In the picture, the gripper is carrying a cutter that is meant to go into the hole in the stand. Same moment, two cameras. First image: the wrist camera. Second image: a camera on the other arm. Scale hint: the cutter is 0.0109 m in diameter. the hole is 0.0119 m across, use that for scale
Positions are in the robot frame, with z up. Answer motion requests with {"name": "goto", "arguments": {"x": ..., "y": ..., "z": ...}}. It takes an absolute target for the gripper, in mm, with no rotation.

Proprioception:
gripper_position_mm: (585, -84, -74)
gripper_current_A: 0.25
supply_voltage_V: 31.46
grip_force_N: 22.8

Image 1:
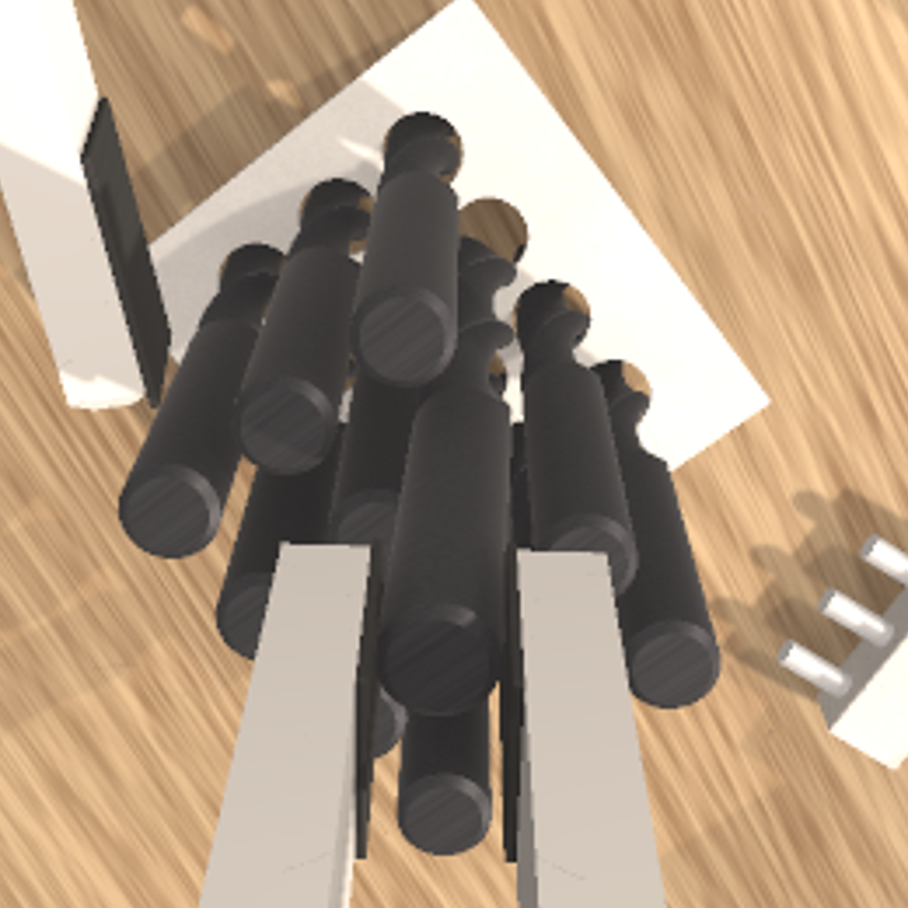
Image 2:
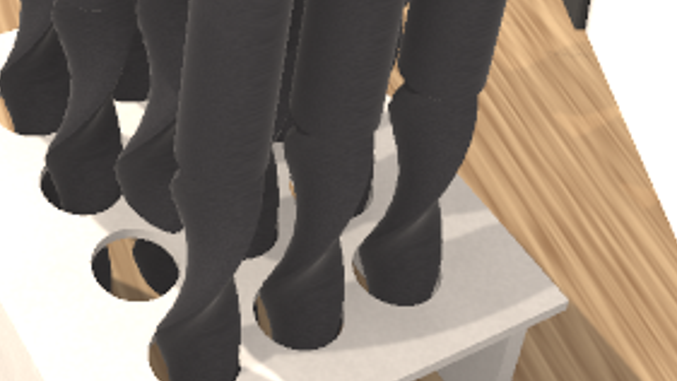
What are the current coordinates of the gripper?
(585, -84, -74)
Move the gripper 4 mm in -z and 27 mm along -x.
{"name": "goto", "arguments": {"x": 558, "y": -84, "z": -78}}
